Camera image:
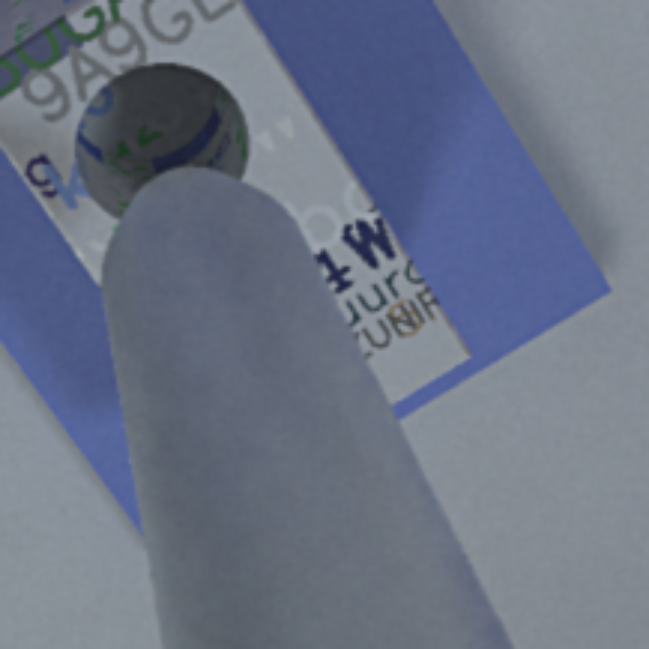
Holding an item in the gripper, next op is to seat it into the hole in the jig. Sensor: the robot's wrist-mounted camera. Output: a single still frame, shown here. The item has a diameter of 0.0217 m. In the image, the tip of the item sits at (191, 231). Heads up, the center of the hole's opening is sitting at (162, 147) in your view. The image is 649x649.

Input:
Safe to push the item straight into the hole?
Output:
Yes. It's lined up and straight, so slide it straight in.
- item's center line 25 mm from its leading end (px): (222, 327)
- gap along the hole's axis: 29.3 mm
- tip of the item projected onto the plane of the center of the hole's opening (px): (162, 147)
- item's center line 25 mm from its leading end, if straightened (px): (223, 327)
